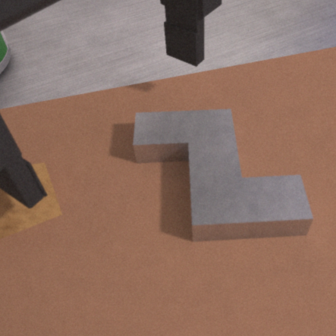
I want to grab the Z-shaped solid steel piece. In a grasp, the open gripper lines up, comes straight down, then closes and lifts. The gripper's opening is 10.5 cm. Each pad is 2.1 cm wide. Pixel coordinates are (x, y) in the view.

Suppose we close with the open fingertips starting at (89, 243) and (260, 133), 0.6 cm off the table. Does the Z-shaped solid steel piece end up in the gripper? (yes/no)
yes
